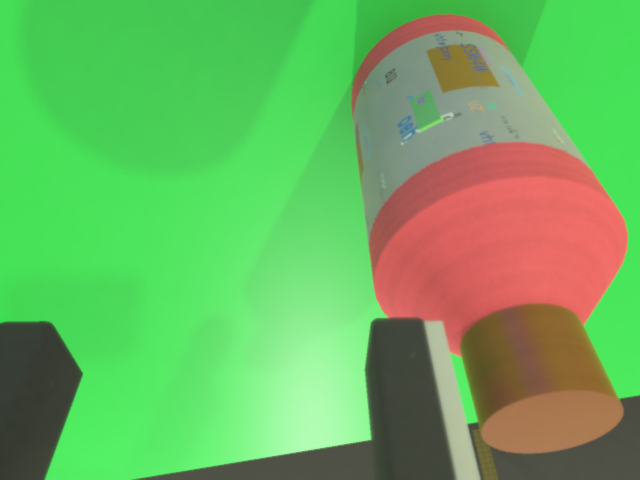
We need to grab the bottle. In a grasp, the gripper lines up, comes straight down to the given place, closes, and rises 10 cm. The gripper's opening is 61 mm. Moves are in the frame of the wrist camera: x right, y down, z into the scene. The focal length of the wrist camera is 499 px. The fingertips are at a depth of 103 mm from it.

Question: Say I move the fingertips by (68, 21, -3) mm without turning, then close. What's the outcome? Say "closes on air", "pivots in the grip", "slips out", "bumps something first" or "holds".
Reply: closes on air

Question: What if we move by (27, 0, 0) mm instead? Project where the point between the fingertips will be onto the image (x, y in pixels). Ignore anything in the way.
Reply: (349, 347)

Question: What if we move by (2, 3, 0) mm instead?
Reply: (230, 360)

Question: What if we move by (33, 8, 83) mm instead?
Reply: (352, 320)

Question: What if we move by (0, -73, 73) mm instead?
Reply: (261, 94)

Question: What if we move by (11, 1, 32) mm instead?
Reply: (283, 327)

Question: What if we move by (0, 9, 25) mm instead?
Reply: (239, 359)

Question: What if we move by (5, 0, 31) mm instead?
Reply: (260, 322)
